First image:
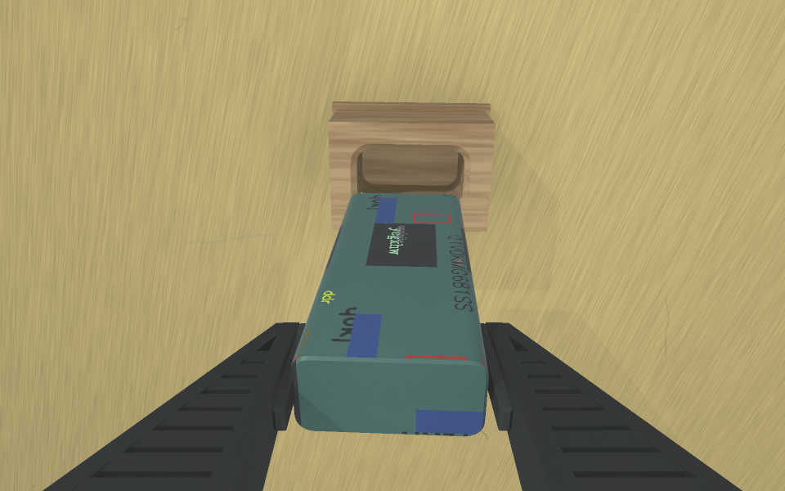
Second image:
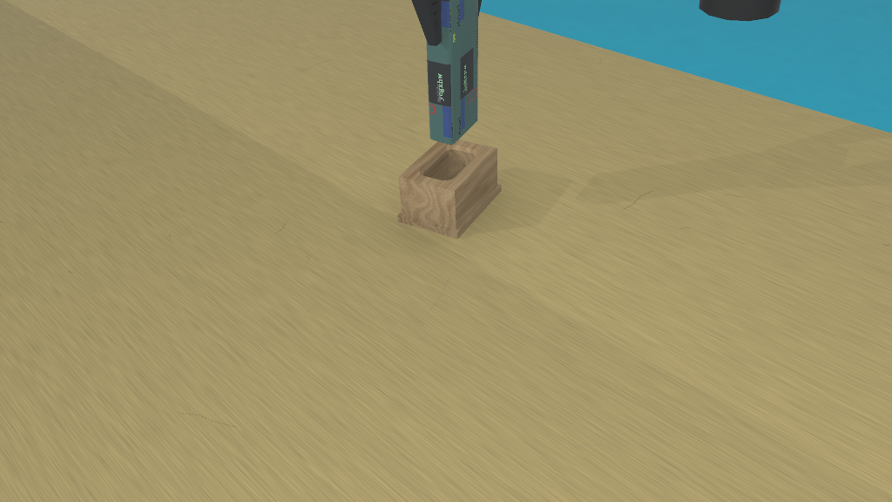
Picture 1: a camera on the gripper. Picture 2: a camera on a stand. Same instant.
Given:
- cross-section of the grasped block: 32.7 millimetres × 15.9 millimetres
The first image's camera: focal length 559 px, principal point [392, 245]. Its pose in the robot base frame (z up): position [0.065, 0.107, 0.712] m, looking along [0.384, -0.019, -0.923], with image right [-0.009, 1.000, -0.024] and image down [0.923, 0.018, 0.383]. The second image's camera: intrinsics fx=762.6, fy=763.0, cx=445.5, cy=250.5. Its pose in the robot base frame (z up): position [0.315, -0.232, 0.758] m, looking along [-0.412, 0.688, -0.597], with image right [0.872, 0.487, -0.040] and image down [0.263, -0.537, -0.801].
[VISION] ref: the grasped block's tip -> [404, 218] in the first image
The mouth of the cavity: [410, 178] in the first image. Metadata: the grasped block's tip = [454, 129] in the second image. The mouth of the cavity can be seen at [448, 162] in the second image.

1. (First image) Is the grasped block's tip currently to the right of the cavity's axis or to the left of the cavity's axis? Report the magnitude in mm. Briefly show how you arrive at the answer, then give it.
Tip at [404, 218], cavity at [410, 178]
Gap along the axis ≈ 23.7 mm
Pushed straight in, it lands at [404, 194]
Its miss has a component of 5.6 px to the left
Scale that way ≈ 2.97 px/mm
Offset = 5.6 / 2.97 = 1.9 mm
Answer: 1.9 mm left

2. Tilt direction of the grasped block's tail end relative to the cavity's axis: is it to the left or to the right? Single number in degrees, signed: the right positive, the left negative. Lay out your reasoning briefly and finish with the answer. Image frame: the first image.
Tip at [404, 218]
50 mm back along its center line: [397, 303]
If it were straight, that would be at [403, 296]
The difference has a component of 6.4 px to the left
At about 4.59 px/mm, that's 6.4 / 4.59 = 1.4 mm
Its tail end leans asin(1.4 / 50) = 2° that way, so its tip points to the right
Answer: -2

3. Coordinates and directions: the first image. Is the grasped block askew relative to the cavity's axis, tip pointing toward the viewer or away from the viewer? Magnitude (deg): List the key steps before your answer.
If it were straight, the grasped block would be seen about 20° from end-on
It's seen about 22° from end-on
Its tail end leans 22 - 20 = 2° away from the viewer, so its tip points toward the viewer
Answer: 2° toward

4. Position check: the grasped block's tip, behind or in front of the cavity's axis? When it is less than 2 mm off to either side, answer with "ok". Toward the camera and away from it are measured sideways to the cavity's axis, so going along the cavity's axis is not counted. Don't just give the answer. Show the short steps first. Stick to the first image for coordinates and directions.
The first image: tip at [404, 218], cavity at [410, 178]
The second image: tip at [454, 129], cavity at [448, 162]
Let g be the gap along the axis, d the offset away from the first image's camera, and s the offset to the right in the first image
s ≈ -1.9 mm
In the first image it looks 11.6 mm out along the axis: 0.27 g + 0.96 d + 0.02 s = 11.6
In the second image it looks 18.4 mm out along the axis: 0.87 g - 0.24 d + 0.44 s = 18.4
Solving: g = 23.6 mm, d = 5.5 mm
Answer: behind

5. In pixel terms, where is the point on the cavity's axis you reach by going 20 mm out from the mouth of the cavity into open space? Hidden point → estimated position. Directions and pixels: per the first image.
[410, 197]

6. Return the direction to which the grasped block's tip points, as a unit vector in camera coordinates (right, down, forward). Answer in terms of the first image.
[0.05, -0.42, 0.91]

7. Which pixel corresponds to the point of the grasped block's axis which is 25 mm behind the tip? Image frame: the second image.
[453, 89]

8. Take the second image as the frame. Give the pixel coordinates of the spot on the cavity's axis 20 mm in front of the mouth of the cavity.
[447, 131]

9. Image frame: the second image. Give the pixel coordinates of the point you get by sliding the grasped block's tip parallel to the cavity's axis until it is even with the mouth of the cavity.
[455, 165]

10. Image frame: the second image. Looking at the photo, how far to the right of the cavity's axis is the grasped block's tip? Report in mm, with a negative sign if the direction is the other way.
3.8

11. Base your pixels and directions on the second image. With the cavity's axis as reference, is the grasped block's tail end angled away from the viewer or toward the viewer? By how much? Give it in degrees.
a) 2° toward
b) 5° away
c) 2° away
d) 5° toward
a

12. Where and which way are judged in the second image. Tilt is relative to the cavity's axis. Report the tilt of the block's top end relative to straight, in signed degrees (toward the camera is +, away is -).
+2°
